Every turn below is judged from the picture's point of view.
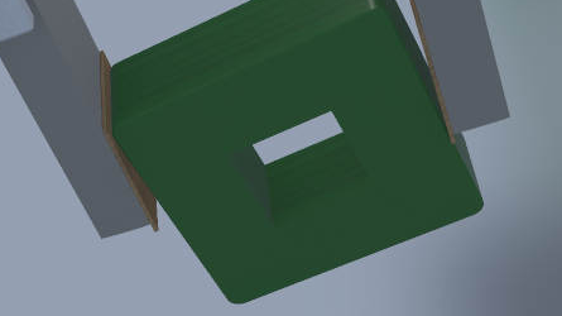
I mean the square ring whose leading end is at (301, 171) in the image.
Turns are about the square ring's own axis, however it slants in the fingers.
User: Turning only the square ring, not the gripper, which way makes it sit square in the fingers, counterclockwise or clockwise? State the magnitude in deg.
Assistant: clockwise, 7 degrees
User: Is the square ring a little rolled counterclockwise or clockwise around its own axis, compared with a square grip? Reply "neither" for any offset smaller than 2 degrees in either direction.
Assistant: counterclockwise
